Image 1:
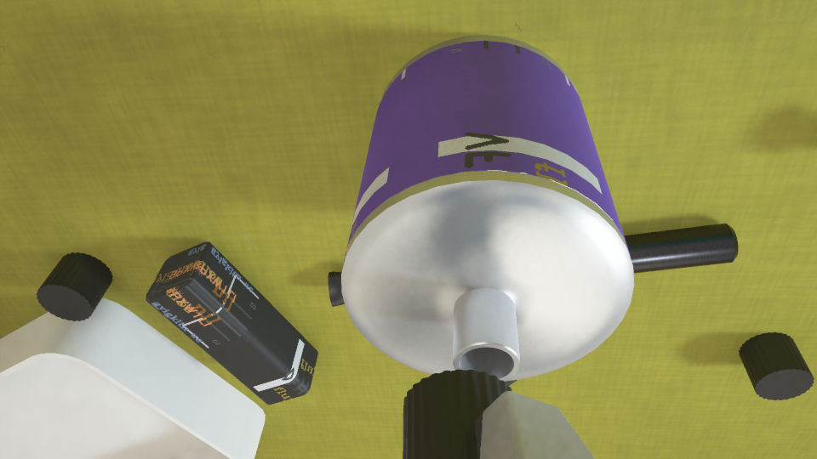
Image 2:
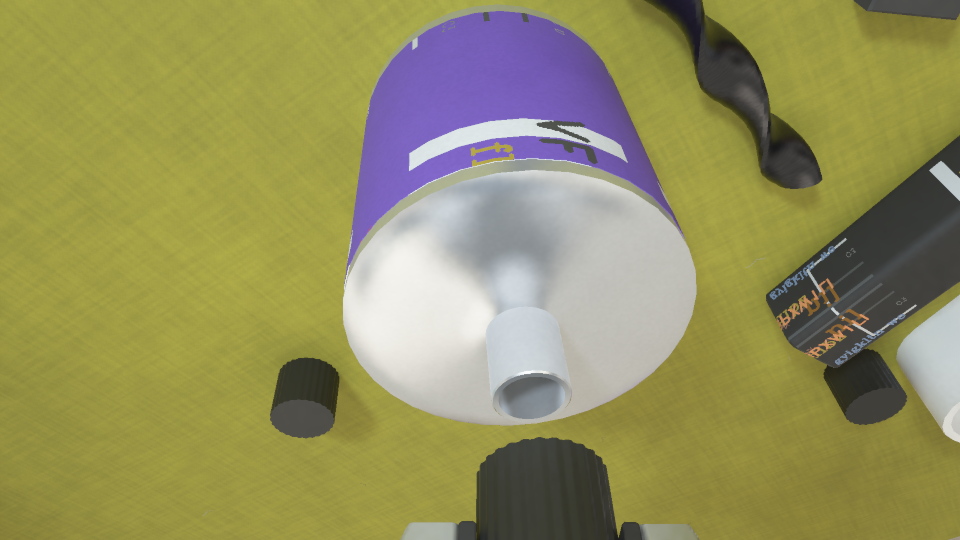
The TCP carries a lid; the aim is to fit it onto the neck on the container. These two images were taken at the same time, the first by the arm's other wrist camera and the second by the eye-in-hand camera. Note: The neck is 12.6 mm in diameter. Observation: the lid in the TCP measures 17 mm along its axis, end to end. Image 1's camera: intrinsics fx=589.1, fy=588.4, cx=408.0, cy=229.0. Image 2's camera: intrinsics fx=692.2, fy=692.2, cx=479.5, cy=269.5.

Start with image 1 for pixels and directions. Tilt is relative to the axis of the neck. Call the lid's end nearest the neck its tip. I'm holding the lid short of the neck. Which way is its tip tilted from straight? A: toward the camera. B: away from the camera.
B

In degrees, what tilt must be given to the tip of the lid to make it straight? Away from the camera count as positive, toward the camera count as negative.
-2°

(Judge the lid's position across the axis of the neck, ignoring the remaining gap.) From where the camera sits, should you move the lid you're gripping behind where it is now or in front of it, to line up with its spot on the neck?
Behind

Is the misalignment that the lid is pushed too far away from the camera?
No

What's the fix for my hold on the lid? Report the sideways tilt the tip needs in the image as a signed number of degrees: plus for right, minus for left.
4°

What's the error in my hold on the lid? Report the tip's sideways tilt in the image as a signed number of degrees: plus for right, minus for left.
-4°

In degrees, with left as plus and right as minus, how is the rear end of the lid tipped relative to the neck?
-4°

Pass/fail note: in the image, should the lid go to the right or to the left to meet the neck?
To the right

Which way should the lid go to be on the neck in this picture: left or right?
right

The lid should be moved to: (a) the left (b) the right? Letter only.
b
